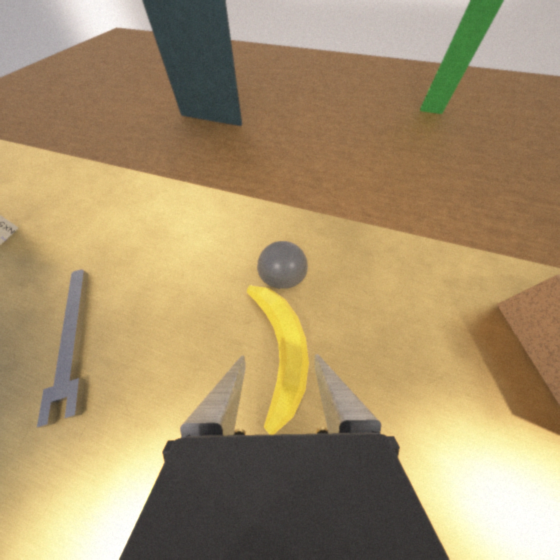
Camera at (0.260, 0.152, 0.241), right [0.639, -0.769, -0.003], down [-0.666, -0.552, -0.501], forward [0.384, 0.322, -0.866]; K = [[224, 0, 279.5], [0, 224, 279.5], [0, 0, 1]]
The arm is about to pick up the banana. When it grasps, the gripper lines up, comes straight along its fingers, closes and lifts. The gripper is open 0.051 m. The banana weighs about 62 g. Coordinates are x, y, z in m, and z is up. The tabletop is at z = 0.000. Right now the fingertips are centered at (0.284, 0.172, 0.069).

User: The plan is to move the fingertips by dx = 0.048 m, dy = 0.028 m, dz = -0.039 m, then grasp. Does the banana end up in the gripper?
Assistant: No
